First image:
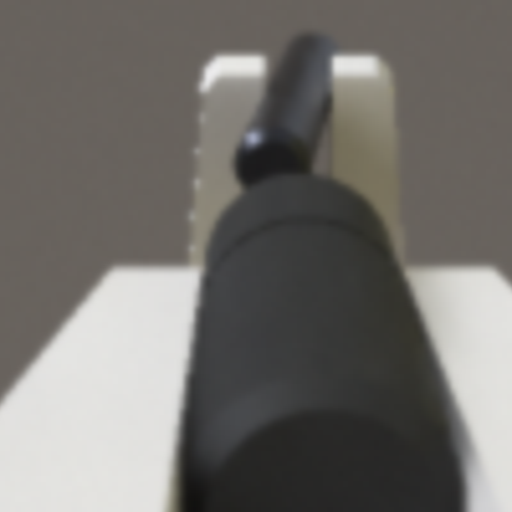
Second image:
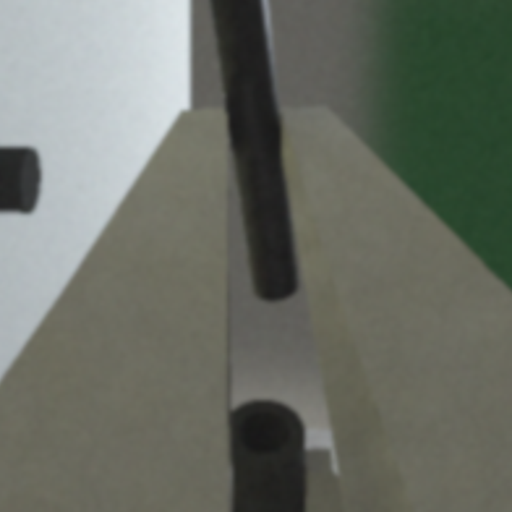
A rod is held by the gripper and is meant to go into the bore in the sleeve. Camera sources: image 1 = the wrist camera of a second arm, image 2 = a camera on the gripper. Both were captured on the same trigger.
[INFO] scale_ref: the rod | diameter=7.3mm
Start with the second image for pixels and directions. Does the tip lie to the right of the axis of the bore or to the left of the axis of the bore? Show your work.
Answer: Tip at (275, 290), bore at (263, 432)
Gap along the axis ≈ 30.8 mm
Pushed straight in, it lands at (274, 426)
Its miss has a component of 10.4 px to the right
Scale that way ≈ 5.92 px/mm
Offset = 10.4 / 5.92 = 1.8 mm
Answer: Right
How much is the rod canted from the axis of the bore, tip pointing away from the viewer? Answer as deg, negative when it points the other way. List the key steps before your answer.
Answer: Tip at (275, 290)
30 mm back along its center line: (253, 116)
If it were straight, that would be at (277, 121)
The difference has a component of 5.9 px away from the viewer
At about 3.91 px/mm, that's 5.9 / 3.91 = 1.5 mm
Its tail end leans asin(1.5 / 30) = 3° that way, so its tip points toward the viewer
Answer: -3
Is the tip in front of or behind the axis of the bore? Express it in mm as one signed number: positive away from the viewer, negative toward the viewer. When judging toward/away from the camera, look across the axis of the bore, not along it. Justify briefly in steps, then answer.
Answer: The second image: tip at (275, 290), bore at (263, 432)
The first image: tip at (271, 167), bore at (299, 266)
Let g be the gap along the axis, d the offset away from the second image's camera, and s the offset to the right in the second image
s ≈ 1.8 mm
In the second image it looks 20.3 mm out along the axis: 0.63 g + 0.78 d - 0.01 s = 20.3
In the first image it looks 9.3 mm out along the axis: 0.26 g + 0.97 d + 0.04 s = 9.3
Solving: g = 30.6 mm, d = 1.3 mm
Answer: 1.3
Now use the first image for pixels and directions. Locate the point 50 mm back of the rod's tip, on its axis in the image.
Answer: (312, 62)
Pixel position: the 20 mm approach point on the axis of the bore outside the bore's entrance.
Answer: (293, 207)
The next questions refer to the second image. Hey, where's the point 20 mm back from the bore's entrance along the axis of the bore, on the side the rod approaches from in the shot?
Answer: (263, 348)
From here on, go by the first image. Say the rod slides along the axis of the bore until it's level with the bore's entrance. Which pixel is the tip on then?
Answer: (275, 249)
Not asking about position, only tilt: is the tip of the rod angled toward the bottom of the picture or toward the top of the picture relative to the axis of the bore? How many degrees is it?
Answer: Down, 3°
